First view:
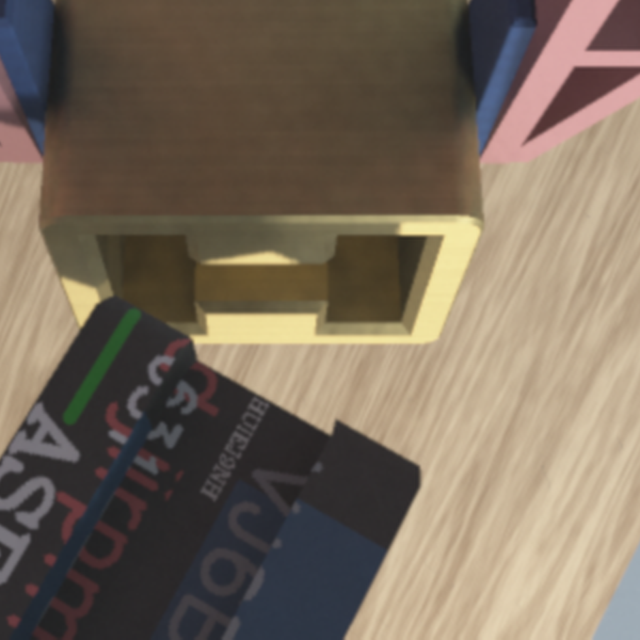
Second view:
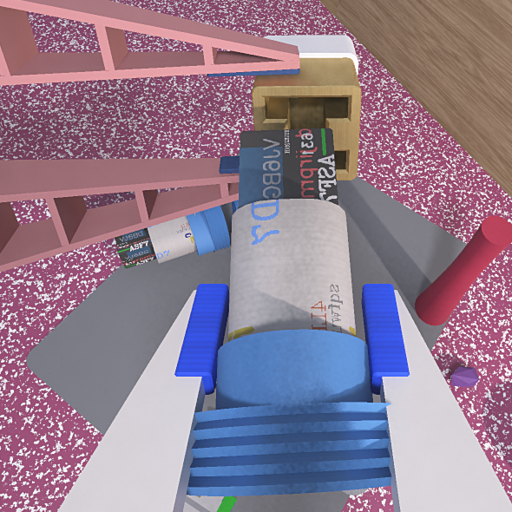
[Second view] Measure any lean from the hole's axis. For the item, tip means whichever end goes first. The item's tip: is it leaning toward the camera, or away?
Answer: toward

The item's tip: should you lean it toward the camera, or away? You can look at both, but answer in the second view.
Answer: away

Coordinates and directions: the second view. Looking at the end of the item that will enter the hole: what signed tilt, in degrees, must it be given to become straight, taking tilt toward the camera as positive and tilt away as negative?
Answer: -29.3°

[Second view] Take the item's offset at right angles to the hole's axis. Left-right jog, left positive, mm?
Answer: -5.9 mm

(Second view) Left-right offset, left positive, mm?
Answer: 5.9 mm

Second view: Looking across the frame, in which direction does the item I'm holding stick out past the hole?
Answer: To the left.

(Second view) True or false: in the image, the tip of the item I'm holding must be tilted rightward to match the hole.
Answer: True

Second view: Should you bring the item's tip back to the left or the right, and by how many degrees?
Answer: The right, 3.1°

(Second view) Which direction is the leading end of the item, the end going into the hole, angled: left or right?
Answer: left
